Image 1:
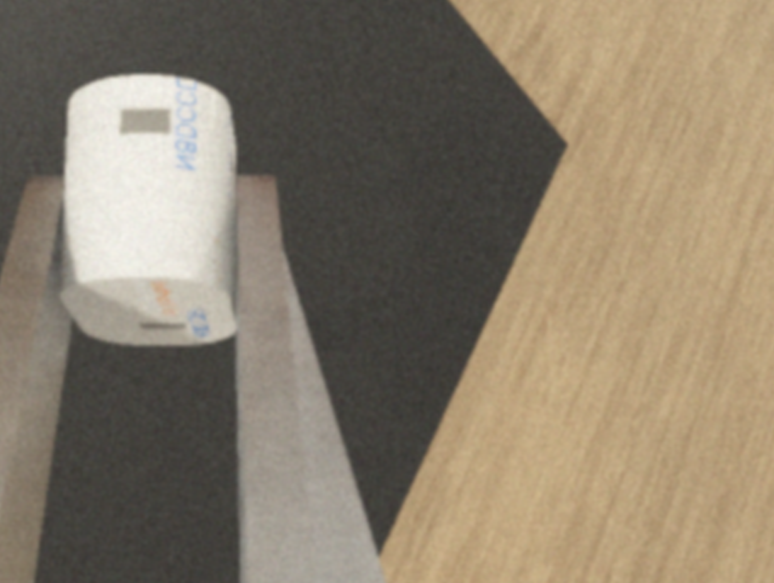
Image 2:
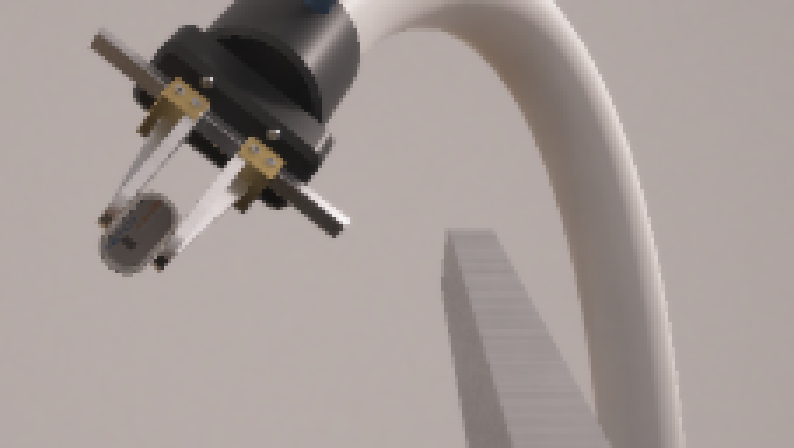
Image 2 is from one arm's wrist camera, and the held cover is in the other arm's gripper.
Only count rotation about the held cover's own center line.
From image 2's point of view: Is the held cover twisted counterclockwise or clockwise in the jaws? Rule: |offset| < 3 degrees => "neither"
Clockwise

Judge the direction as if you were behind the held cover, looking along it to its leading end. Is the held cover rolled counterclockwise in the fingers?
Yes

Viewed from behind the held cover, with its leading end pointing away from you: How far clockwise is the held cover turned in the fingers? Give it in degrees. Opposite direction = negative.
-4
